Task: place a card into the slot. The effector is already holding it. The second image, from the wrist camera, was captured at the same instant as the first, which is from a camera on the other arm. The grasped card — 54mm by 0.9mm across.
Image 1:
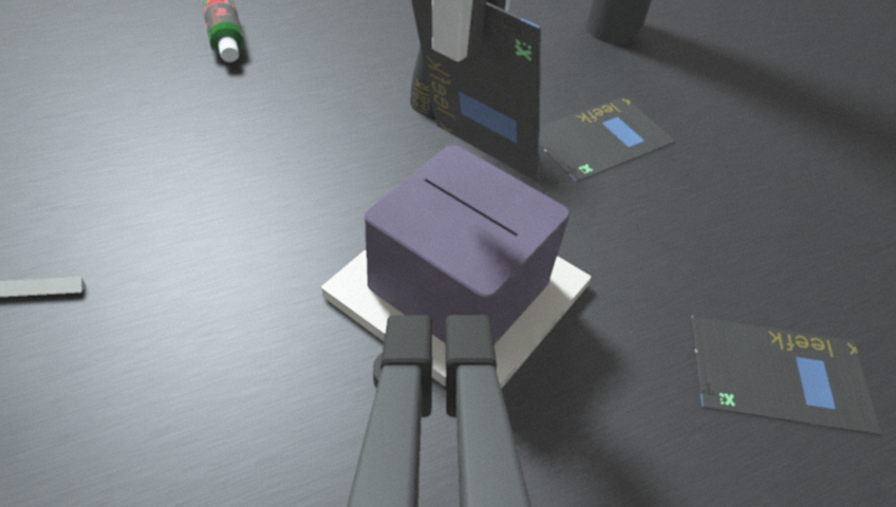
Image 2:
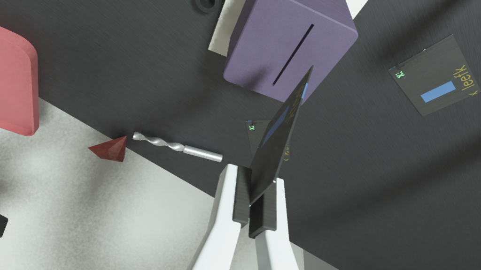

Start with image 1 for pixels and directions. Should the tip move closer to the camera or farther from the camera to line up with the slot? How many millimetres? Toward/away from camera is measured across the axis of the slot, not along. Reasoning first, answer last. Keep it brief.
Image 1: tip at (486, 152), slot at (469, 206)
Image 2: tip at (288, 97), slot at (290, 58)
Let g be the gap along the axis, d the offset away from image 1's camera, and s the offset to the right in image 1
s ≈ 3.9 mm
In image 1 it looks 23.8 mm out along the axis: 0.7 g + 0.71 d - 0.01 s = 23.8
In image 2 it looks -2.7 mm across the axis (right is positive): 1.0 d - 0.05 s = -2.7
Solving: g = 36.6 mm, d = -2.5 mm
Final answer: Farther, 2.5 mm
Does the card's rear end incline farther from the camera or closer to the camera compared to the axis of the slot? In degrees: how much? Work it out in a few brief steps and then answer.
If it were straight, the card would be seen about 49° from end-on
It's seen about 36° from end-on
Its rear end leans 49 - 36 = 13° closer to the camera, so its tip points farther from the camera
Final answer: Closer, 13 degrees
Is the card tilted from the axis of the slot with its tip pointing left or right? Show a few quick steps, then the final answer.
Tip at (486, 152)
50 mm back along its center line: (477, 72)
If it were straight, that would be at (501, 52)
The difference has a component of 20.4 px left
At about 2.7 px/mm, that's 20.4 / 2.7 = 7.6 mm
Its rear end leans asin(7.6 / 50) = 9° that way, so its tip points right
Final answer: Right
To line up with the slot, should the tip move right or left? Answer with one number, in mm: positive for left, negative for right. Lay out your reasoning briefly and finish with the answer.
Tip at (486, 152), slot at (469, 206)
Gap along the axis ≈ 36.7 mm
Pushed straight in, it lands at (477, 211)
Its miss has a component of 8.2 px right
Scale that way ≈ 2.12 px/mm
Offset = 8.2 / 2.12 = 3.9 mm
Final answer: 3.9
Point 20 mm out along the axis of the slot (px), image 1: (473, 175)
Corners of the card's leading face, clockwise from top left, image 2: (311, 66), (312, 67), (270, 123), (269, 122)
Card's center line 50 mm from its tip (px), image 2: (267, 151)
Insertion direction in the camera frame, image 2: [0.08, -0.77, 0.63]
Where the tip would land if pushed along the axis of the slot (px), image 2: (287, 63)
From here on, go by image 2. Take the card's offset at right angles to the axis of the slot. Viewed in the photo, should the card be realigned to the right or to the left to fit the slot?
Right
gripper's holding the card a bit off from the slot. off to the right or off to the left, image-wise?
to the left
